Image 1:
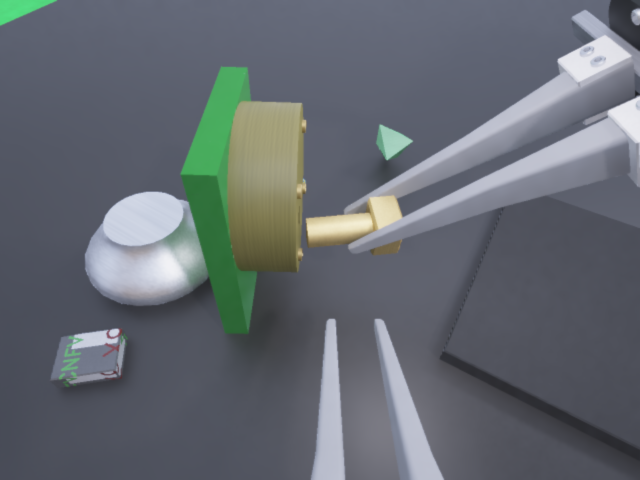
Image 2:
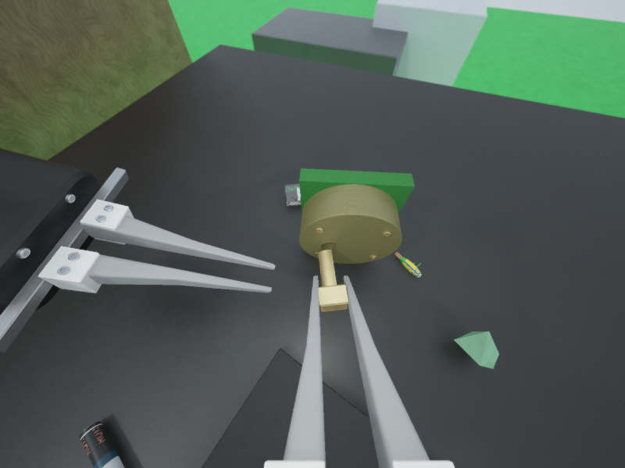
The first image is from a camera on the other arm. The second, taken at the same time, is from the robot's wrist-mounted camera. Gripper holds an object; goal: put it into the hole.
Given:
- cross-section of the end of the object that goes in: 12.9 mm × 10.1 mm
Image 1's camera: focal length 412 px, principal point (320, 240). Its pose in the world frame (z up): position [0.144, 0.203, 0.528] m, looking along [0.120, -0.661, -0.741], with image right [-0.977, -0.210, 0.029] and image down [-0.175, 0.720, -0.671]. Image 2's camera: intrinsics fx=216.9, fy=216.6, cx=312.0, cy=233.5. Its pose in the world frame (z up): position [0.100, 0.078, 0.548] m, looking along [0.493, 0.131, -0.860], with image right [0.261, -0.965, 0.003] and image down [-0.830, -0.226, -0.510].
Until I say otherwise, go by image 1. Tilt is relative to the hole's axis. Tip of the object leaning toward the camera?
Yes

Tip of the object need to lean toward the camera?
No

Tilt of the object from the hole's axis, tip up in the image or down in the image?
Down

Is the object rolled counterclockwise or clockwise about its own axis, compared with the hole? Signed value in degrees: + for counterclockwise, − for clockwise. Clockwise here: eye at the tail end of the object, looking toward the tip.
5
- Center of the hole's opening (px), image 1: (299, 221)
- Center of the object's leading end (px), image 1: (306, 232)
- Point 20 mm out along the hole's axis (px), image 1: (346, 222)
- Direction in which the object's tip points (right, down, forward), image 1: [-0.99, 0.09, -0.11]
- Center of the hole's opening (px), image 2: (330, 246)
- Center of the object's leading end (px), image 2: (326, 253)
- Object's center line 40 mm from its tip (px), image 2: (334, 307)
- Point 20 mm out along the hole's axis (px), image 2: (329, 272)
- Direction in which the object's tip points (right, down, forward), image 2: [-0.09, -0.85, 0.52]
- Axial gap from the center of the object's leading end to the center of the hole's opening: 3.4 mm
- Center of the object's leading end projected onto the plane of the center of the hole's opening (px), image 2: (326, 249)
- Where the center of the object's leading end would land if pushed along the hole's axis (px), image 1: (298, 232)

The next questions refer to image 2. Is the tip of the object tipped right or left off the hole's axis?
Left

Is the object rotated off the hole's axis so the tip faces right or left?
Left
